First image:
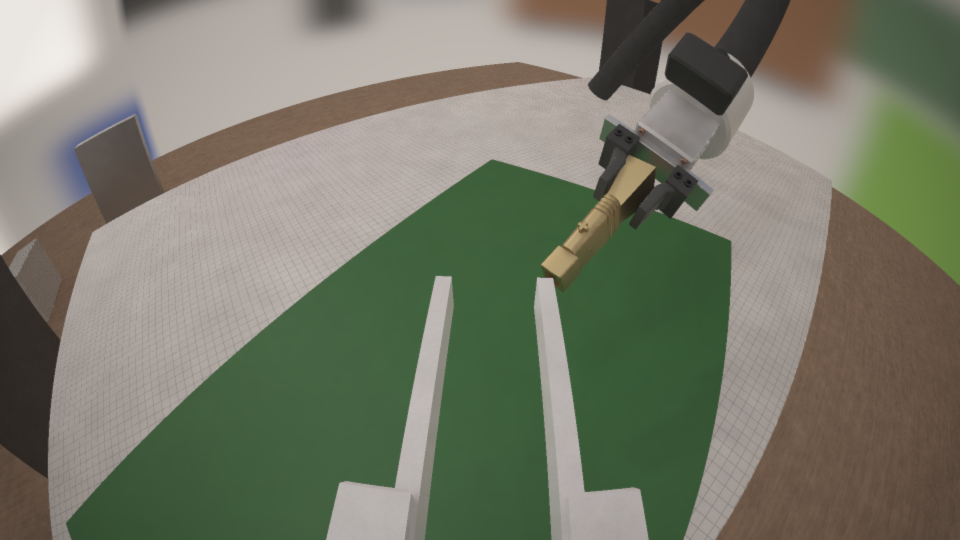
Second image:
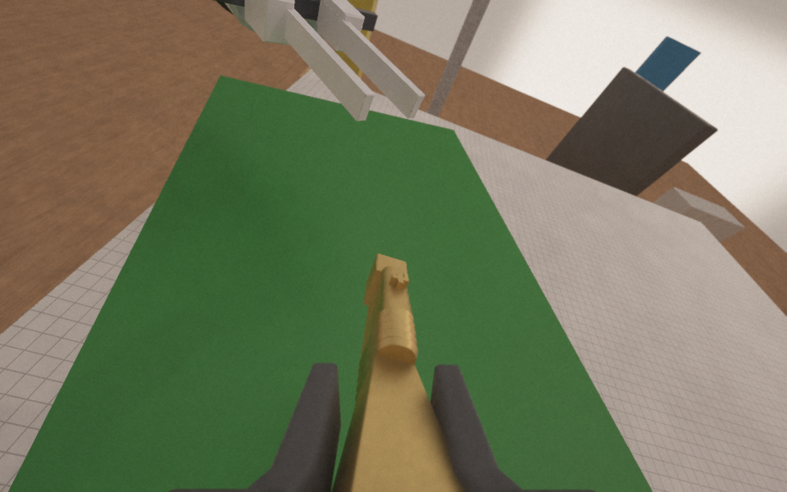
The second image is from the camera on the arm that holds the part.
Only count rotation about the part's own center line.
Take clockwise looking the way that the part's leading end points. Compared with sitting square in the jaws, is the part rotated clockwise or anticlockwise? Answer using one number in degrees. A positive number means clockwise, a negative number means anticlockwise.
17

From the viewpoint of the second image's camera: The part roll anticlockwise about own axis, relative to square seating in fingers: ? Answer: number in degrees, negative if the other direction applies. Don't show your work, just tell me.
-17

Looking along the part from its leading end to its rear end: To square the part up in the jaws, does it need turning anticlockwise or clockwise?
Clockwise

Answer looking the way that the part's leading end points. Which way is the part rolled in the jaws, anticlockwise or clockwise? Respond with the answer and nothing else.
Clockwise
